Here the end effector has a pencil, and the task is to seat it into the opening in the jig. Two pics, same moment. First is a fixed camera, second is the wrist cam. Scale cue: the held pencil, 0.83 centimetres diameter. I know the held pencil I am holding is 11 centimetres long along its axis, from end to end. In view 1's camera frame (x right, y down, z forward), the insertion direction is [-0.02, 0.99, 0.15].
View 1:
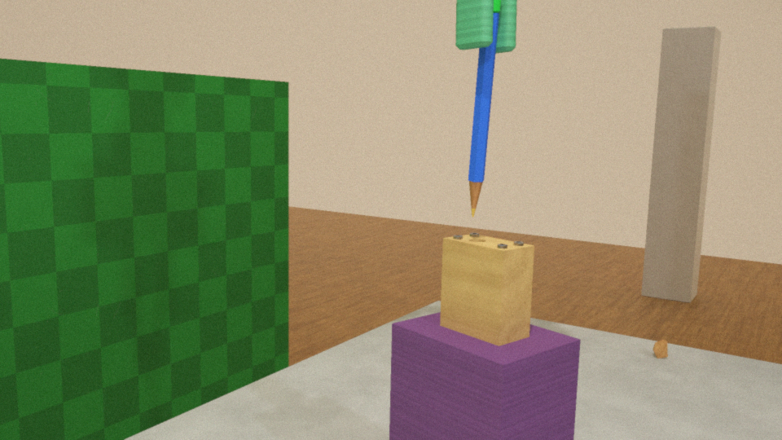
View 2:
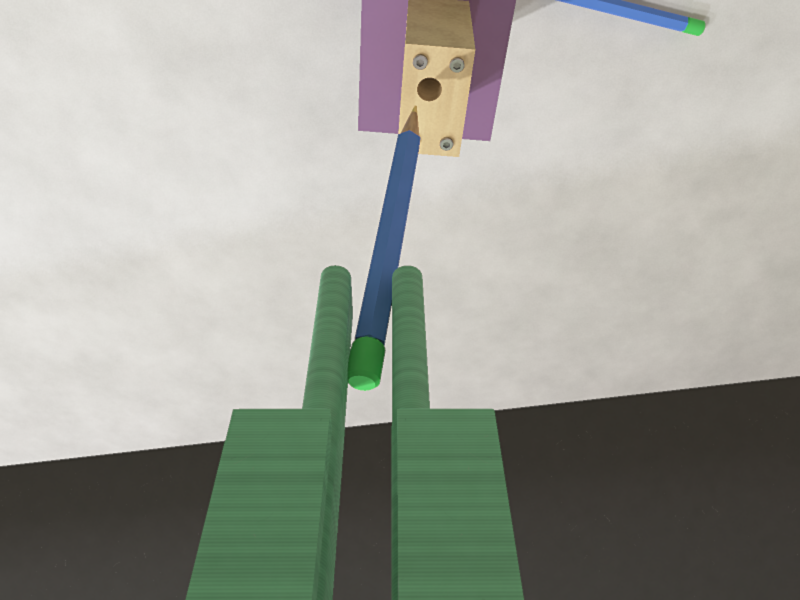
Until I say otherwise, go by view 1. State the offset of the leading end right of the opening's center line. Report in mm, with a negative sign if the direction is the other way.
-2.8

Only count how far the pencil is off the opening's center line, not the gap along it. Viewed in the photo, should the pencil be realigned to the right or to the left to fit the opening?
Right

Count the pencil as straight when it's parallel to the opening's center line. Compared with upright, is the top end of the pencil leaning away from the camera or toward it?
toward

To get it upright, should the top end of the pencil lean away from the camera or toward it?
away

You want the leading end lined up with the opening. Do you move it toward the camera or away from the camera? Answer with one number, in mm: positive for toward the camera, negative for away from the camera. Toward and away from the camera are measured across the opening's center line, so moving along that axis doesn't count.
-3.7

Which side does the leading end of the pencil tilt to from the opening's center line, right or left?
Left

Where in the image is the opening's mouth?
(477, 240)

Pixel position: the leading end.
(472, 216)

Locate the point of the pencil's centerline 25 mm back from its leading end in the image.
(477, 168)

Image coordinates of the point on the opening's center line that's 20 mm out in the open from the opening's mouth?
(479, 202)

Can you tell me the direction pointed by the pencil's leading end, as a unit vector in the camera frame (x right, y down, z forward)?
[-0.05, 0.95, 0.31]

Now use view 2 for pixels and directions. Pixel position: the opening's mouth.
(429, 89)

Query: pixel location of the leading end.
(415, 106)

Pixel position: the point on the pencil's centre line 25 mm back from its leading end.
(406, 152)

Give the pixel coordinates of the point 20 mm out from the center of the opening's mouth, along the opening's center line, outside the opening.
(429, 116)

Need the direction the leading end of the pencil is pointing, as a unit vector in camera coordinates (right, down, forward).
[0.13, -0.76, 0.63]

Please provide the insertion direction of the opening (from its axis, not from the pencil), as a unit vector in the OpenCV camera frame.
[0.03, -0.68, 0.73]

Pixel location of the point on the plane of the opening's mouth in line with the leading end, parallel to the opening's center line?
(416, 89)

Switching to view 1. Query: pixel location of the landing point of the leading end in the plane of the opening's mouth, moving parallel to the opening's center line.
(471, 241)

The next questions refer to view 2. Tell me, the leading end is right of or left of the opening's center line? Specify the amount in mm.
4.7 mm left

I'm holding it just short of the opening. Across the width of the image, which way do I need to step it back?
To the right.
